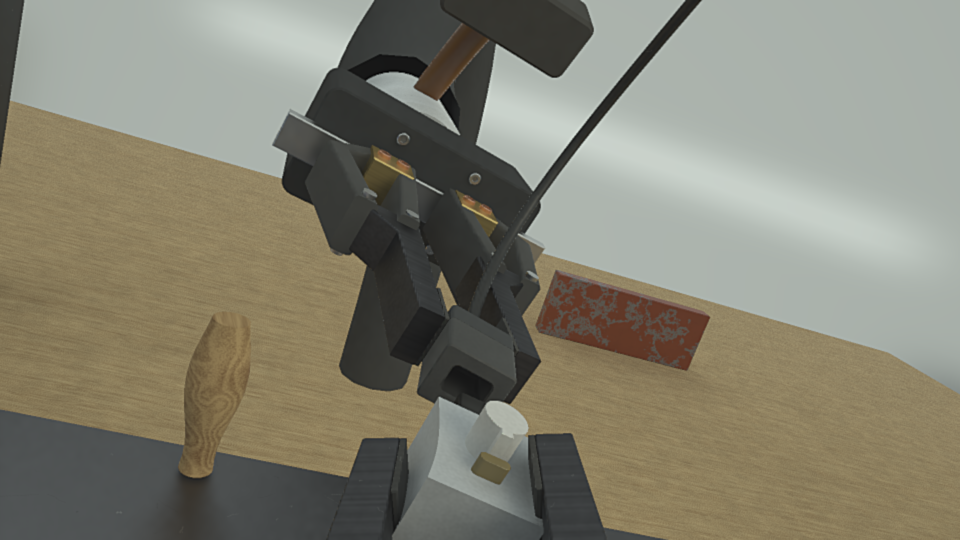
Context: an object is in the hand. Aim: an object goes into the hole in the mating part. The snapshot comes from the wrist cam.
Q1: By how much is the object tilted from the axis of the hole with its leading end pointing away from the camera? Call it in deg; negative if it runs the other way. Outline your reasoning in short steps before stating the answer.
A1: If it were straight, the object would be seen about 31° from end-on
It's seen about 33° from end-on
Its rear end leans 33 - 31 = 2° further from the camera, so its leading end points nearer to the camera
Final answer: -2

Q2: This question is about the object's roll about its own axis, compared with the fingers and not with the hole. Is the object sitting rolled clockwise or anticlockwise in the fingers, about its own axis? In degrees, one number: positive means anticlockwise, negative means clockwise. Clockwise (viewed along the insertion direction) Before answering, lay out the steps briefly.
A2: Across its leading end, its midline runs from [454, 402] to [490, 418]
Square in the fingers, that would run from [452, 410] to [492, 410]
So it's rolled about 29° clockwise
Final answer: -29

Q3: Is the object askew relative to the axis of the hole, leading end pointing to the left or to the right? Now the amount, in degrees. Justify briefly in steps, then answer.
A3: Leading end at [472, 410]
30 mm back along its center line: [467, 501]
If it were straight, that would be at [470, 498]
The difference has a component of 2.0 px to the left
At about 5.54 px/mm, that's 2.0 / 5.54 = 0.4 mm
Its rear end leans asin(0.4 / 30) = 1° that way, so its leading end points to the right
Final answer: right, 1°

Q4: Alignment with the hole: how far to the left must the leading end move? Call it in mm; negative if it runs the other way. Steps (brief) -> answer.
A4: Leading end at [472, 410], hole at [466, 387]
Gap along the axis ≈ 9.4 mm
Pushed straight in, it lands at [473, 389]
Its miss has a component of 6.9 px to the right
Scale that way ≈ 4.27 px/mm
Offset = 6.9 / 4.27 = 1.6 mm
Final answer: +1.6

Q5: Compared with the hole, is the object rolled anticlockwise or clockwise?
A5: anticlockwise

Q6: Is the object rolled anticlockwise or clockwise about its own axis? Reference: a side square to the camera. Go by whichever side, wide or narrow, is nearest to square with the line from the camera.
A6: clockwise

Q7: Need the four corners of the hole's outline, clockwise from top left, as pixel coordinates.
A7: [455, 364], [494, 386], [477, 410], [438, 389]

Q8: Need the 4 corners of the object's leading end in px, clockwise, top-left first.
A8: [460, 391], [496, 408], [484, 428], [448, 412]

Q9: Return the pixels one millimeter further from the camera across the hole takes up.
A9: 3.8

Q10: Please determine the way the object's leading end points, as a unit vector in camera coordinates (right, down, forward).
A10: [0.01, -0.36, 0.93]

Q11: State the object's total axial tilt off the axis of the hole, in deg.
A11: 2°
